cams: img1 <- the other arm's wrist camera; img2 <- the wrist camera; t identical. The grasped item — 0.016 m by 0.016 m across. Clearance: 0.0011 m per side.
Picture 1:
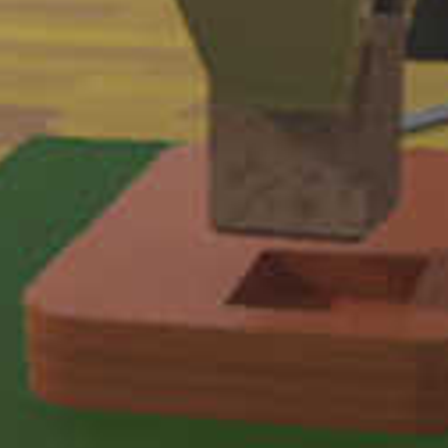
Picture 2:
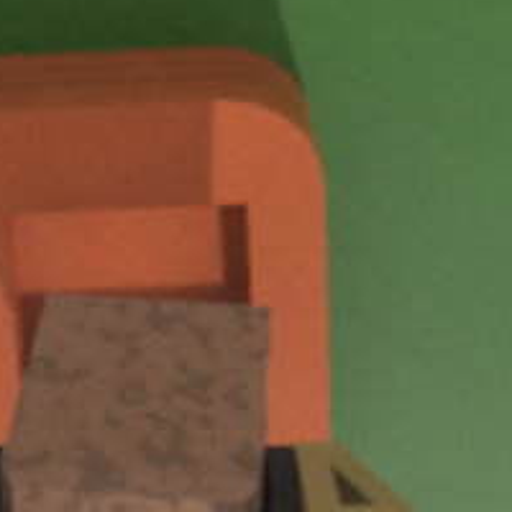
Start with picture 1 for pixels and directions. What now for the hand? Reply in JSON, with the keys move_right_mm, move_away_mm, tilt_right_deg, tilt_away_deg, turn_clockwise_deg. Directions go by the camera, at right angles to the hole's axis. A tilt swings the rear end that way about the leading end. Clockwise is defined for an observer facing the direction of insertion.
{"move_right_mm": 2.3, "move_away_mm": 1.4, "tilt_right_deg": -1, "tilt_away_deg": -6, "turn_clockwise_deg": -3}
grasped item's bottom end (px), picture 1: (306, 225)
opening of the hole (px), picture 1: (329, 281)
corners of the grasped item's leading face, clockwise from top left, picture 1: (219, 234), (259, 207), (389, 216), (358, 244)
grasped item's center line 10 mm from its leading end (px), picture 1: (308, 127)
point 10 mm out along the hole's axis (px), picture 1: (329, 188)
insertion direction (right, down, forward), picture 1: [0.02, 0.94, 0.33]
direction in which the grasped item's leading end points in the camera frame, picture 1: [-0.01, 0.97, 0.23]
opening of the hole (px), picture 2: (132, 314)
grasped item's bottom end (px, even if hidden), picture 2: (159, 386)
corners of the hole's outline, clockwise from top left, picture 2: (4, 215), (248, 203), (255, 409), (23, 420)
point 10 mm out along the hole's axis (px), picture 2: (132, 393)
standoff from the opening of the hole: 6.6 mm
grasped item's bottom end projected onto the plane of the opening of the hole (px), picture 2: (158, 335)
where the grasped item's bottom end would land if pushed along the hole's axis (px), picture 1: (306, 286)
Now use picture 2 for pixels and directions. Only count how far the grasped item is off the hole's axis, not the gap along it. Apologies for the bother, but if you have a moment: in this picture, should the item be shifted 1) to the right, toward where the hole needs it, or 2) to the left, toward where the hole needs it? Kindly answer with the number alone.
2
